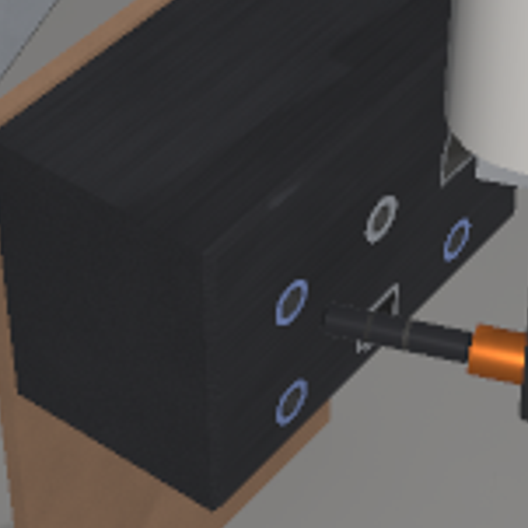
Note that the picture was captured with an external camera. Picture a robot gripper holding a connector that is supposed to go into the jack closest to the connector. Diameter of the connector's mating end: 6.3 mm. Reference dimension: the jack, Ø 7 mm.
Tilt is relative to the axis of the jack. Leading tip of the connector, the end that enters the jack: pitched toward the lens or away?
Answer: Toward the lens

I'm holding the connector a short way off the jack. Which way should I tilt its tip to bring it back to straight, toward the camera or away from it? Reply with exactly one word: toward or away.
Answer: away

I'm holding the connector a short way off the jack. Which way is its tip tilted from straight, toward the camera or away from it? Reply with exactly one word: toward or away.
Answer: toward

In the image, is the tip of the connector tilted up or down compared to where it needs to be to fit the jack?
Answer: down
